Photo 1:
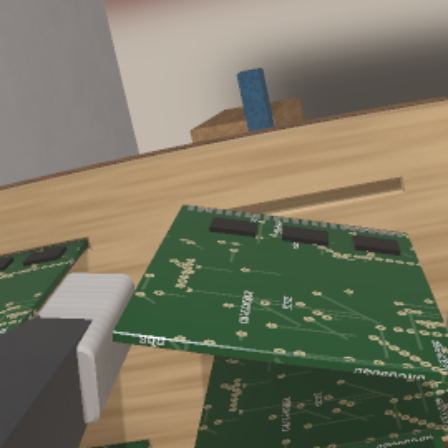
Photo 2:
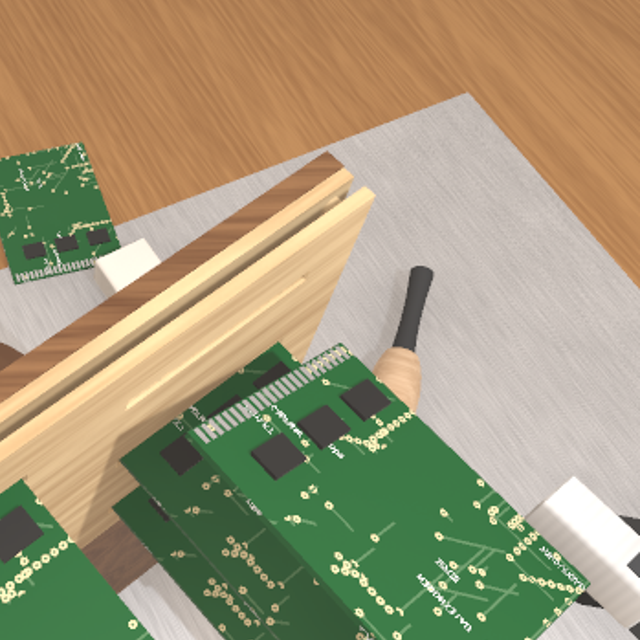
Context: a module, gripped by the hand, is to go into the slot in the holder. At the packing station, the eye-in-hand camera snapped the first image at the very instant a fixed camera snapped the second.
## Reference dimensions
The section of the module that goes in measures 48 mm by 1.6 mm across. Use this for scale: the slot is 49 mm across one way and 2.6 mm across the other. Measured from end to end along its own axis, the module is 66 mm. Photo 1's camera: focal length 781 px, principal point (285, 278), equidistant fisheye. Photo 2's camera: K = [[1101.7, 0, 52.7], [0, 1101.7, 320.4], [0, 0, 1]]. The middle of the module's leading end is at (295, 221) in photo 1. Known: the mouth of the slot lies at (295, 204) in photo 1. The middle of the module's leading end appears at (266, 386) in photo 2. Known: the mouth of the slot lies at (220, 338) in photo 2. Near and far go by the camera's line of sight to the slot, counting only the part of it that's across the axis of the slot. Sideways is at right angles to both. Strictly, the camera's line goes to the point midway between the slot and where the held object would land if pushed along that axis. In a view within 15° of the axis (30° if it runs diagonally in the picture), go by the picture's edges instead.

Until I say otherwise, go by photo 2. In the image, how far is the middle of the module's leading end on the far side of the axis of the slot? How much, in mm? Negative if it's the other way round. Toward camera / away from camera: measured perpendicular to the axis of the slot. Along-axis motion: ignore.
0.1
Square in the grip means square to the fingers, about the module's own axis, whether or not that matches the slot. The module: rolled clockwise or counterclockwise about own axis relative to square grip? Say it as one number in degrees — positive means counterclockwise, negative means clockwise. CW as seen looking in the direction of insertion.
-6
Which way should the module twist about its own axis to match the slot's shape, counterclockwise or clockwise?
Counterclockwise
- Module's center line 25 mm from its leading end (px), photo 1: (293, 260)
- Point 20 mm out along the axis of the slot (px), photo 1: (295, 229)
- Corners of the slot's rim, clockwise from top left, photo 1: (190, 218), (400, 179), (402, 190), (192, 229)
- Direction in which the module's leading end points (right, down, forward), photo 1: [0.02, -0.35, 0.94]
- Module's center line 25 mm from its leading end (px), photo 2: (357, 479)
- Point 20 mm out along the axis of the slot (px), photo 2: (289, 408)
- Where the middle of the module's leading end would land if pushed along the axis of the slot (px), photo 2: (220, 339)
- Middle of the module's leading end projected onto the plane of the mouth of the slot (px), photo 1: (295, 204)
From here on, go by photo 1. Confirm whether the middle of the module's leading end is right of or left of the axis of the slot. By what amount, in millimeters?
0.1 mm left
